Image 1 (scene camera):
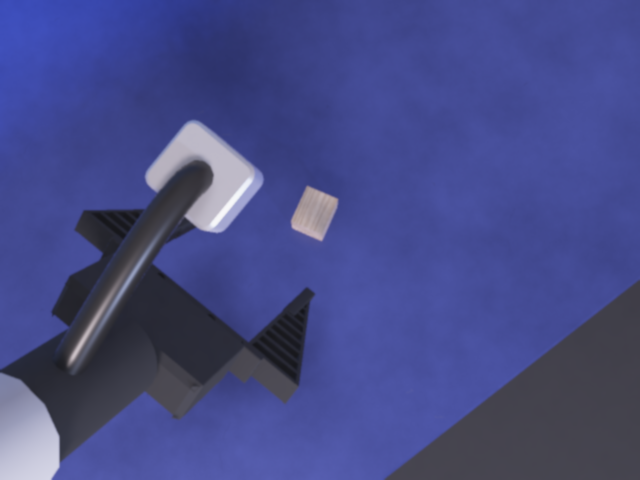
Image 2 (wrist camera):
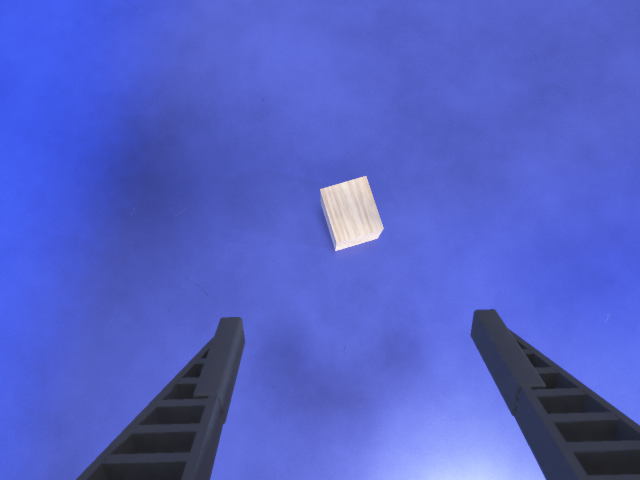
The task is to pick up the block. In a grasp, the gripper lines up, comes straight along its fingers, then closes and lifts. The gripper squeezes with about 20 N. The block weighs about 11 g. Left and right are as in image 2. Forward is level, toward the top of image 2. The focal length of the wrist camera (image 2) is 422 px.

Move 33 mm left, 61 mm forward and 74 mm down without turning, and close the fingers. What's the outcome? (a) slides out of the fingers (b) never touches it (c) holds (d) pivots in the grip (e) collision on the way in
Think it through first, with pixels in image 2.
Open fingertips: (213, 210) and (357, 205)
Their height above the table: 8 mm
Way in: a finger hits the block at (365, 234).
Answer: e

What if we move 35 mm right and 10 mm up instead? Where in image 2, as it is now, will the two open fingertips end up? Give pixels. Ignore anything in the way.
(349, 331) and (595, 323)

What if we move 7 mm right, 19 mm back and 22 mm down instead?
(272, 378) and (473, 372)

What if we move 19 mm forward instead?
(245, 273) and (468, 266)

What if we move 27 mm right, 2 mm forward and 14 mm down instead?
(324, 324) and (533, 318)
